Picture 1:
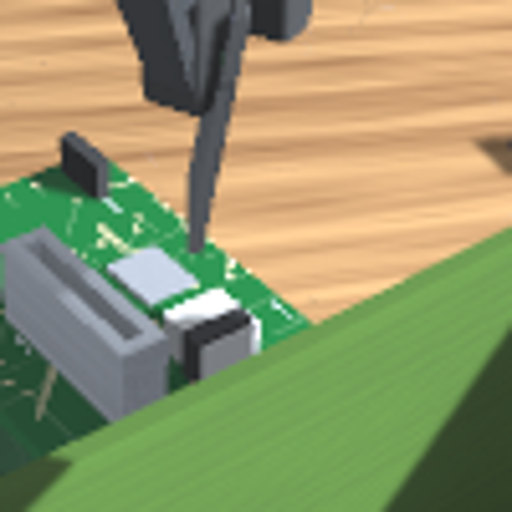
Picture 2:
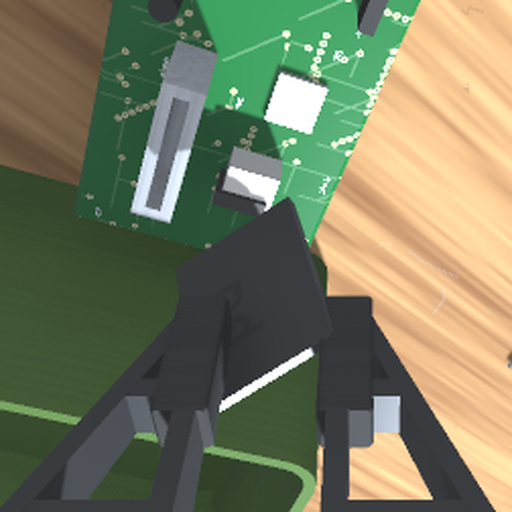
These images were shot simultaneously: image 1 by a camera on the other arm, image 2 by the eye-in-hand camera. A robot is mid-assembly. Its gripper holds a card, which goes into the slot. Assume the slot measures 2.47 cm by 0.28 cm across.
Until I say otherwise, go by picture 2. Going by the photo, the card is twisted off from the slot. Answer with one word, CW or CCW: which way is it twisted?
CW
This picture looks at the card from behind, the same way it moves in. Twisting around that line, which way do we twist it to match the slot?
Counterclockwise.
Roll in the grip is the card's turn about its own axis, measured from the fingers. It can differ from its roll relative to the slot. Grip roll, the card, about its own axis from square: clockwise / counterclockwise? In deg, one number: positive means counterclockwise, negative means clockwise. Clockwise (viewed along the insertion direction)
30
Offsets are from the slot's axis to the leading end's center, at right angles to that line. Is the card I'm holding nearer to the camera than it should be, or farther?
It's farther than it should be.
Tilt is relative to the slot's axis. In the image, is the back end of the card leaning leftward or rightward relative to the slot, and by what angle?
Rightward, 15°
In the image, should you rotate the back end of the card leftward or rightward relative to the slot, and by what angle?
Leftward, 15°
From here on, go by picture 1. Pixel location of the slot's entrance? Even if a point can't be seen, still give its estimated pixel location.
(81, 288)
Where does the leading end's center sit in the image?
(193, 216)
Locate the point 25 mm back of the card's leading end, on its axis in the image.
(229, 41)
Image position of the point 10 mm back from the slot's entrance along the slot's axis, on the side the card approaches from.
(80, 229)
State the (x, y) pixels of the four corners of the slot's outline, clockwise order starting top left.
(23, 246), (39, 239), (144, 333), (126, 341)
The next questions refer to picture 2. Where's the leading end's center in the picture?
(234, 236)
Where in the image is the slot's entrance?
(166, 157)
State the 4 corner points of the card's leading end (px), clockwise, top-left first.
(174, 269), (287, 195), (294, 202), (182, 275)
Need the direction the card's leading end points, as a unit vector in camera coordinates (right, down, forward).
[-0.27, -0.65, 0.71]
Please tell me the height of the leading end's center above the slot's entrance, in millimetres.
9 mm
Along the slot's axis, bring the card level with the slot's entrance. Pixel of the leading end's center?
(240, 202)
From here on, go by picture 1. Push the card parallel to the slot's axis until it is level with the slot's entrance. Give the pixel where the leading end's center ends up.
(191, 269)
